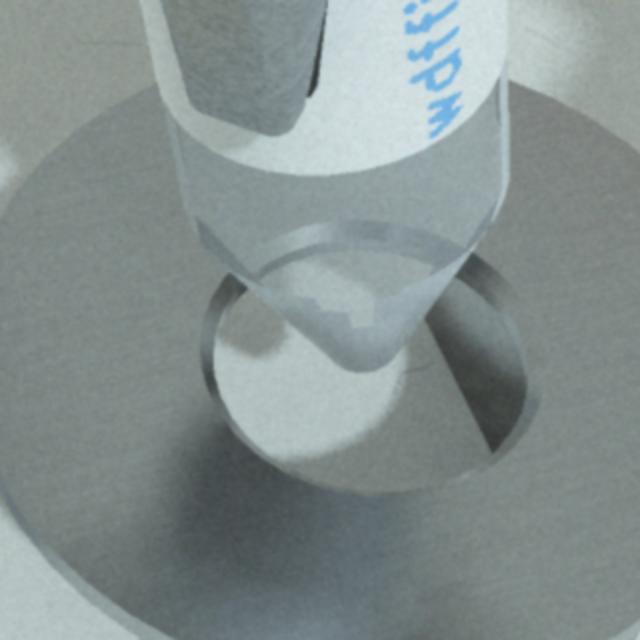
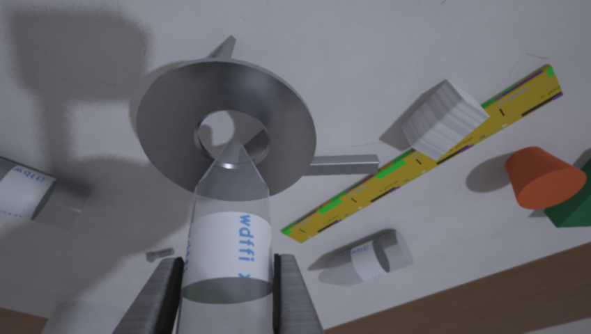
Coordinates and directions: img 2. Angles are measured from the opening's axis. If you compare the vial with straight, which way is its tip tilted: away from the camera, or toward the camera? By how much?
Toward the camera, 7.4 degrees

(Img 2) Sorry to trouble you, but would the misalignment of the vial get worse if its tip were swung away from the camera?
No

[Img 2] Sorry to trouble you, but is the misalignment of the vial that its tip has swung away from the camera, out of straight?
No

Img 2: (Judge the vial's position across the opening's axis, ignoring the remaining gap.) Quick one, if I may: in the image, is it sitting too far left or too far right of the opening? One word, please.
right

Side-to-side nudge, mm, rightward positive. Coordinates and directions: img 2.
-1.0 mm

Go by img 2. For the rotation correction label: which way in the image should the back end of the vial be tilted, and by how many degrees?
Left, 5.8°

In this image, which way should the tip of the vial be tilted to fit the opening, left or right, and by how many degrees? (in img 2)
Right, 5.8 degrees
